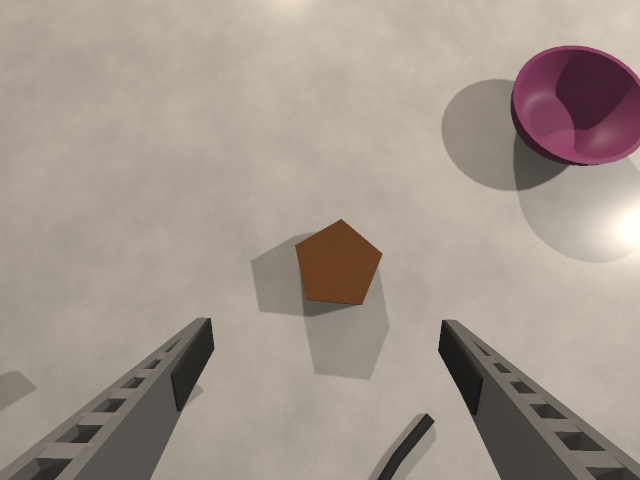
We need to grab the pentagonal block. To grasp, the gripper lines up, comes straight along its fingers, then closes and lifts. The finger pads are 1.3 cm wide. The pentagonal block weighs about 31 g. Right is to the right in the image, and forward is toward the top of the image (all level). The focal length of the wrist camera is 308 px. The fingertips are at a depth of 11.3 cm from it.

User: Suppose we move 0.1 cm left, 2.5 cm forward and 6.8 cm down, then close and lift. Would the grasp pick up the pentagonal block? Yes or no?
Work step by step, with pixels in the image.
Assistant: Open fingertips: [254, 280] and [393, 280]
Their height above the table: 1.1 cm
Way in: clear.
The fingers overlap it by 1.5 cm from their tips.
Width at the pads: 4.3 cm
Once gripped, the pads press on it about 20° from head-on.
Weight: about 31 g
Center of mass: [336, 265]
The pads can hold that.
Answer: Yes
